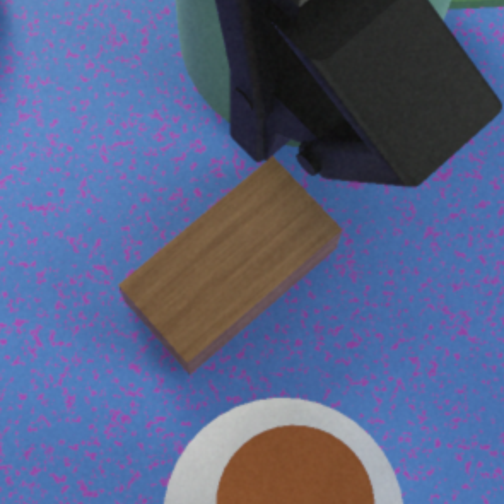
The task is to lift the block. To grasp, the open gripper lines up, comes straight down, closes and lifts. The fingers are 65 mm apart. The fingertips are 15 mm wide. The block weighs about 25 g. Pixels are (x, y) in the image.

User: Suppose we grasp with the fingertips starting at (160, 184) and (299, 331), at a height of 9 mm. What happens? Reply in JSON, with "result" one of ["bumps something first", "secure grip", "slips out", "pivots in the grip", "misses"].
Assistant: {"result": "secure grip"}
